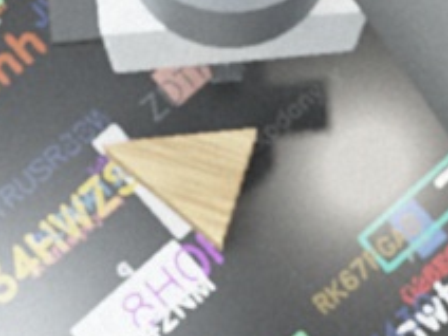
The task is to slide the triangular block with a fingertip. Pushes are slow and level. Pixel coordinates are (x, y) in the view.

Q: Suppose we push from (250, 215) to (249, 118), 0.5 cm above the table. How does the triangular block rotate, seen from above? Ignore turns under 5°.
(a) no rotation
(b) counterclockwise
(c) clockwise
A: b
